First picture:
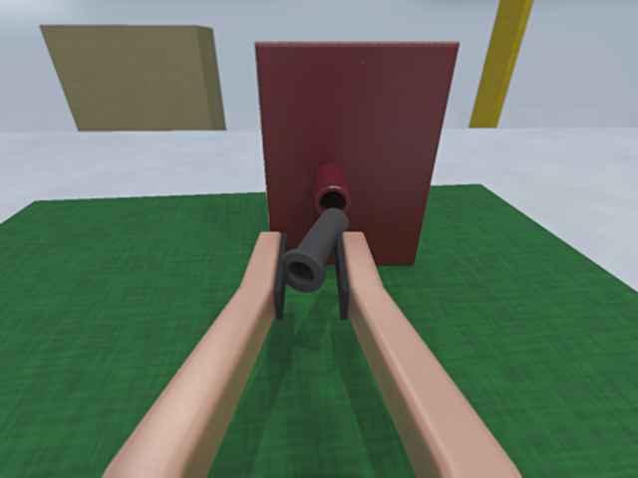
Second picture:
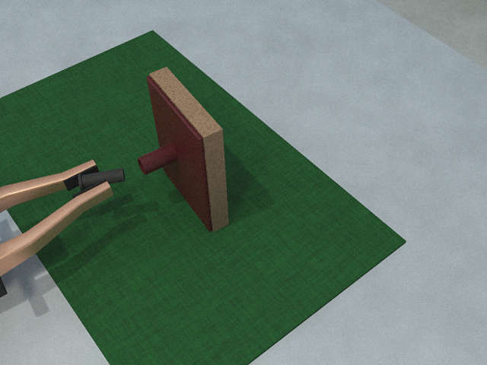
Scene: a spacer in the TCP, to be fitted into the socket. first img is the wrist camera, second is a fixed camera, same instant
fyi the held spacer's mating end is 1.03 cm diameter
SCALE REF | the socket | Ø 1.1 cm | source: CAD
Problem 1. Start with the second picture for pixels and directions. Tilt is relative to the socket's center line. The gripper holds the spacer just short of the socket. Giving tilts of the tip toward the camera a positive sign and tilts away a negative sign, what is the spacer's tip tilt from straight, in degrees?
+15°

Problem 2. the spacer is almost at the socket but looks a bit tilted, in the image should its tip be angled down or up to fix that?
its tip should be angled up.
